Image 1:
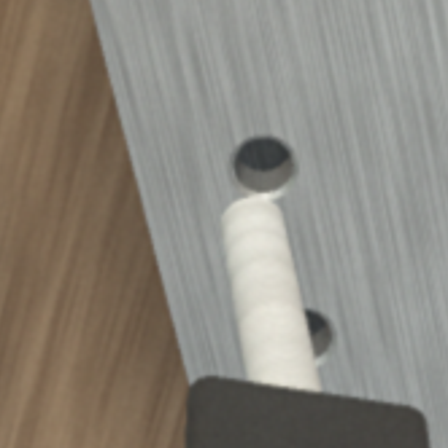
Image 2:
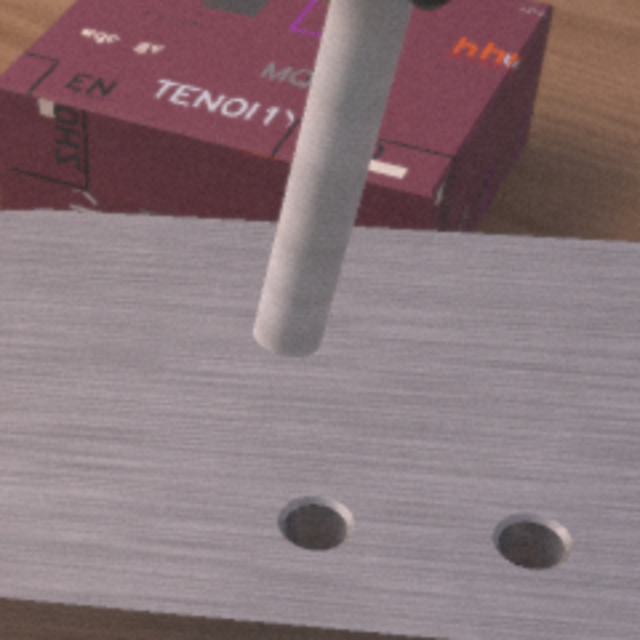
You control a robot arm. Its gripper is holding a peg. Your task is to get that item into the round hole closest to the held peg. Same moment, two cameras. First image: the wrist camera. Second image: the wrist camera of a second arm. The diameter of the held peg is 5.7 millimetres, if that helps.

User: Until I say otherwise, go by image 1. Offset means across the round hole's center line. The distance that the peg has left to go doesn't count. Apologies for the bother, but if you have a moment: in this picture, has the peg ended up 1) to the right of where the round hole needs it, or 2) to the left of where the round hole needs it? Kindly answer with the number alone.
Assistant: 2

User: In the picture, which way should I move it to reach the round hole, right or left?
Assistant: right

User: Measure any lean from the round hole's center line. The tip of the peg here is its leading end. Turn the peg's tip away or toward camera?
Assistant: away

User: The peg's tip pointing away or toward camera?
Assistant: toward

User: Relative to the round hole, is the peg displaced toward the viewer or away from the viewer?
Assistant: Toward the viewer

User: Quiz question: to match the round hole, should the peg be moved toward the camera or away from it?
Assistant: Away from it

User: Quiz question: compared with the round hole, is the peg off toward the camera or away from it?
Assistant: Toward it

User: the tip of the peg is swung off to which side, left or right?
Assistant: left
